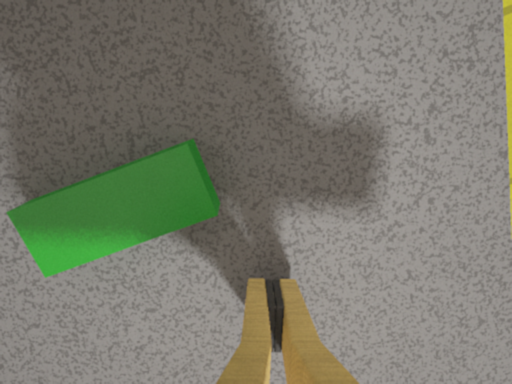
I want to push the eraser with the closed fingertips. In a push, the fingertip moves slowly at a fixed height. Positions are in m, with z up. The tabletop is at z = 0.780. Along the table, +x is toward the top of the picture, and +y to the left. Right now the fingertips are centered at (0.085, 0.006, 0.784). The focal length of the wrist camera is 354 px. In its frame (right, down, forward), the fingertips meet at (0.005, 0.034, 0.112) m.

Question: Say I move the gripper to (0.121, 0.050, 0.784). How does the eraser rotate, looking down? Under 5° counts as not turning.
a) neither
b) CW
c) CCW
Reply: c
